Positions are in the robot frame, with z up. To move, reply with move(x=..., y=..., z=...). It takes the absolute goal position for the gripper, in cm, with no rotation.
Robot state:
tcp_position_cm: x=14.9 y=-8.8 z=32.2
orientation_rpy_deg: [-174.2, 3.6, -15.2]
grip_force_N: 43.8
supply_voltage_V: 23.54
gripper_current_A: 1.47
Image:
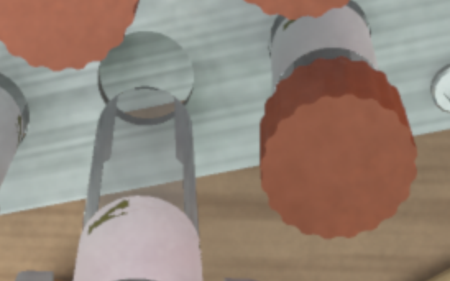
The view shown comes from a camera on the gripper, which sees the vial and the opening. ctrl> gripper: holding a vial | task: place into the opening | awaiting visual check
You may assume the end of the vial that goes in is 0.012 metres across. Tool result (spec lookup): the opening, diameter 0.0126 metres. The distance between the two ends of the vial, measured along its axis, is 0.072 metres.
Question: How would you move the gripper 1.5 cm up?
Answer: move(x=14.9, y=-8.8, z=33.7)
